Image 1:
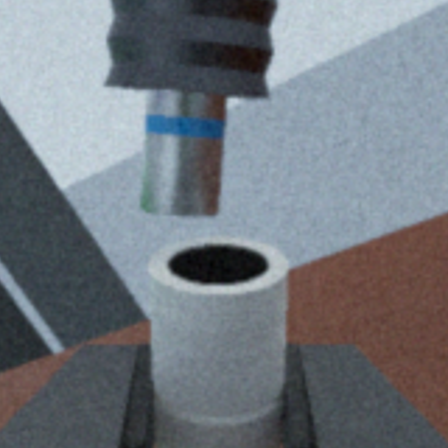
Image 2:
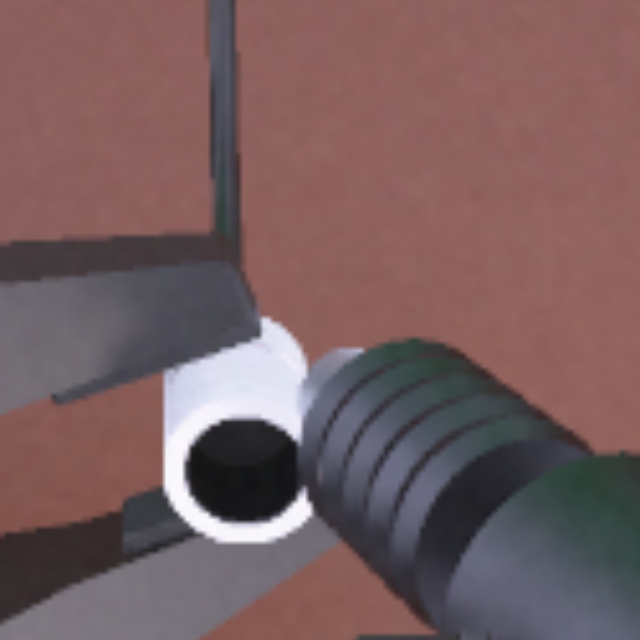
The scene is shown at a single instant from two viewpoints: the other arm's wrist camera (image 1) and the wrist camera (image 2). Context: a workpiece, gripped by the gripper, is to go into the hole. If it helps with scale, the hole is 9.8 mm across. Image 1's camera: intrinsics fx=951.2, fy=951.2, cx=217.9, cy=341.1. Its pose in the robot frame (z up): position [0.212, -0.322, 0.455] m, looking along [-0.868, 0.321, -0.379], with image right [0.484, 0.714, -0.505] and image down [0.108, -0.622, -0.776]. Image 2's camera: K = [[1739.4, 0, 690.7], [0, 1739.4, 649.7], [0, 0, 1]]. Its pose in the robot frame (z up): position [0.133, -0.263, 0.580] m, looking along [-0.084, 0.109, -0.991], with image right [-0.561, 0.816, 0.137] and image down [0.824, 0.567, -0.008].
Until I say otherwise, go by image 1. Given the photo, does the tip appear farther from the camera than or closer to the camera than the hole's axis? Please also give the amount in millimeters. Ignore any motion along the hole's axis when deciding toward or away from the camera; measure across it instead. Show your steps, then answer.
Image 1: tip at (179, 212), hole at (218, 263)
Image 2: tip at (344, 395), hole at (245, 472)
Let g be the gap along the axis, d the offset away from image 1's camera, and s the offset to the right in image 1
s ≈ -4.0 mm
In image 1 it looks 5.5 mm out along the axis: 0.91 g + 0.41 d + 0.01 s = 5.5
In image 2 it looks 8.8 mm across the axis (right is positive): 0.95 d + 0.31 s = 8.8
Solving: g = 1.3 mm, d = 10.6 mm
Final answer: 10.6 mm farther
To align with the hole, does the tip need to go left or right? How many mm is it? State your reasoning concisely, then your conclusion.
Tip at (179, 212), hole at (218, 263)
Gap along the axis ≈ 1.3 mm
Pushed straight in, it lands at (179, 224)
Its miss has a component of 38.3 px left
Scale that way ≈ 9.6 px/mm
Offset = 38.3 / 9.6 = 4.0 mm
Final answer: 4.0 mm right
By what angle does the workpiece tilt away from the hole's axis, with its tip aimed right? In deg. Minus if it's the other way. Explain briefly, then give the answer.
Tip at (179, 212)
20 mm back along its center line: (192, 19)
If it were straight, that would be at (175, 21)
The difference has a component of 16.4 px right
At about 9.92 px/mm, that's 16.4 / 9.92 = 1.7 mm
Its tail end leans asin(1.7 / 20) = 5° that way, so its tip points left
Final answer: -5
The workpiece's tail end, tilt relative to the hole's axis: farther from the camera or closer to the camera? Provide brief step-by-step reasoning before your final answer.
If it were straight, the workpiece would be seen about 69° from end-on
It's seen about 85° from end-on
Its tail end leans 85 - 69 = 16° farther from the camera, so its tip points closer to the camera
Final answer: Farther
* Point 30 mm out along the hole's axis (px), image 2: (261, 636)
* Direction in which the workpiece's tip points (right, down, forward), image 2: [-0.52, -0.43, 0.74]
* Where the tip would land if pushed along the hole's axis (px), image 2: (343, 389)
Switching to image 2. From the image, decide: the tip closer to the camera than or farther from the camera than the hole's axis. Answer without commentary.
Closer
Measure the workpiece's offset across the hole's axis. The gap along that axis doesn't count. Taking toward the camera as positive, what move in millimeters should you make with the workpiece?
-6.4 mm
